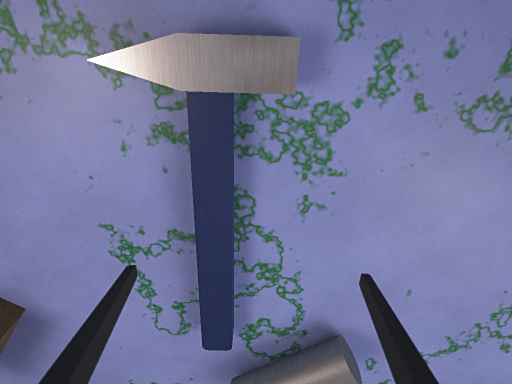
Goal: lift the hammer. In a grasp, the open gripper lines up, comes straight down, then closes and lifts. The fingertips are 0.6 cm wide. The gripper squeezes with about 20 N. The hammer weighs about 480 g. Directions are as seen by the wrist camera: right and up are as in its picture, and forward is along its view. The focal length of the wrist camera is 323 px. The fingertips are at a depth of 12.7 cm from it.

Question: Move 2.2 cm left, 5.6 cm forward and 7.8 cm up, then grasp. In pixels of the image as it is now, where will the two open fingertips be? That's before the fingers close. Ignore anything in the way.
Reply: [135, 108] and [290, 115]

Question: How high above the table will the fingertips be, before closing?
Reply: 0.8 cm

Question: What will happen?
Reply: It's held firmly, and lifts cleanly.

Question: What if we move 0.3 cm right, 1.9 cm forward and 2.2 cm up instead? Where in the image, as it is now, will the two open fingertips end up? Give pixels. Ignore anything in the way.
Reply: [158, 210] and [352, 217]

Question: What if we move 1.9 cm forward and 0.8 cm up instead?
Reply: [152, 241] and [346, 249]

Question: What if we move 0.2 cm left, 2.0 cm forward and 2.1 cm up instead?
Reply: [149, 214] and [342, 221]

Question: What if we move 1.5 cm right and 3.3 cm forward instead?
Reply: [191, 254] and [368, 260]
